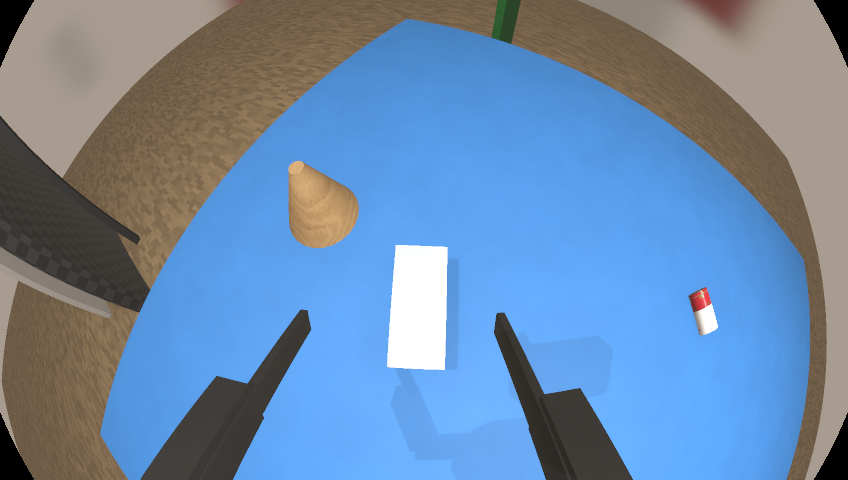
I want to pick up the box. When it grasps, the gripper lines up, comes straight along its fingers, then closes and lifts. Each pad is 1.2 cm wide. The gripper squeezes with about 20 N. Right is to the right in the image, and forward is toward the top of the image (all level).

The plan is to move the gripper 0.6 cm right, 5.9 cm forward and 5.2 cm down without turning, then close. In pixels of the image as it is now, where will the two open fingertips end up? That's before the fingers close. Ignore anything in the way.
(353, 248) and (479, 249)

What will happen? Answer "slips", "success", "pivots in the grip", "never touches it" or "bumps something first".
never touches it
